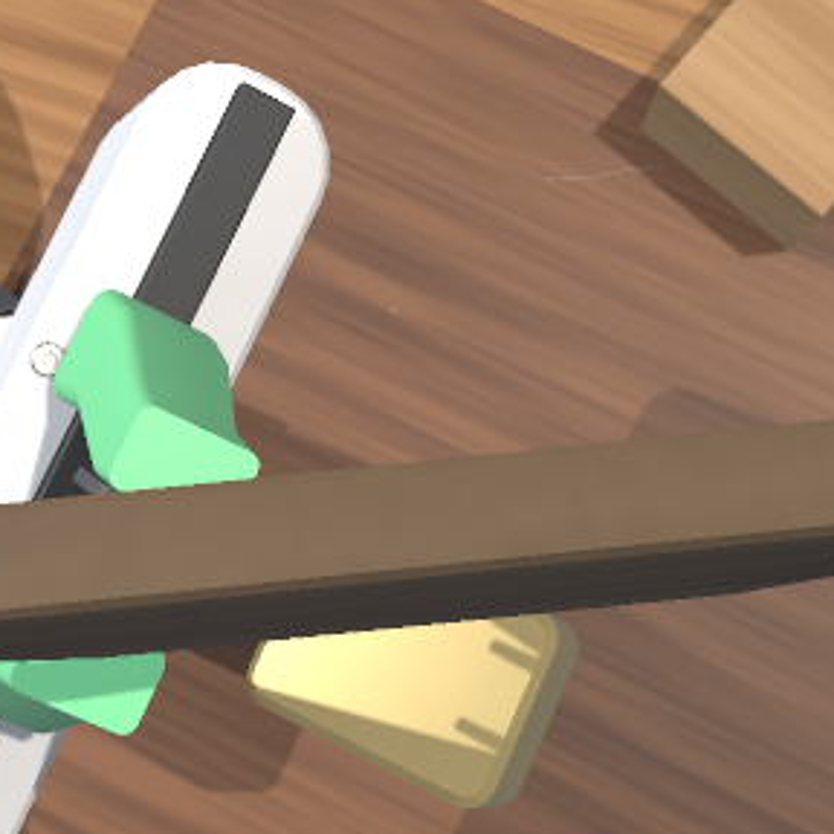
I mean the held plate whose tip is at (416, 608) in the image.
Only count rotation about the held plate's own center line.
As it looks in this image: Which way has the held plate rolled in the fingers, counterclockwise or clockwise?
Counterclockwise

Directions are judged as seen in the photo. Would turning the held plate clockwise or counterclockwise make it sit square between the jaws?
Clockwise

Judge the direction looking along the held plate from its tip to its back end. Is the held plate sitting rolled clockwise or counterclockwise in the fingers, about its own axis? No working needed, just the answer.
Clockwise

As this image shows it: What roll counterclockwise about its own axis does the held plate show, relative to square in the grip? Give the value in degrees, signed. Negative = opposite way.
6

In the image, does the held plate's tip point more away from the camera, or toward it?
Away
